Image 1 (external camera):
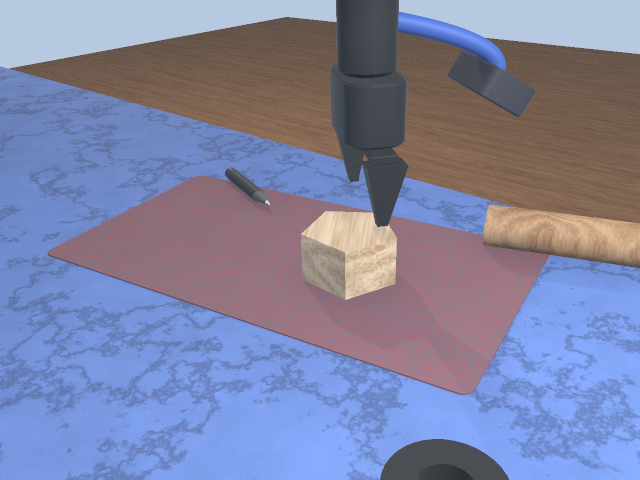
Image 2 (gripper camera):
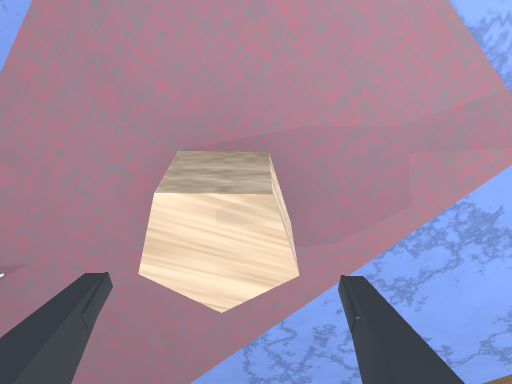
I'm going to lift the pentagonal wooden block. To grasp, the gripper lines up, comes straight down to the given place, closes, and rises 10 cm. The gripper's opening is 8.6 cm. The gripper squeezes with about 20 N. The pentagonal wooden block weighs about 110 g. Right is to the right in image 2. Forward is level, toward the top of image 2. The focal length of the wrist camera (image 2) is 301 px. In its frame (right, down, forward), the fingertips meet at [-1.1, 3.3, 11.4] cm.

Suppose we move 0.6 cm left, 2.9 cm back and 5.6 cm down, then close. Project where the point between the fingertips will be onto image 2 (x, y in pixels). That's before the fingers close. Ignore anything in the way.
[225, 242]

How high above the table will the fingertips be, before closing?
1.6 cm

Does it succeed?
Yes.
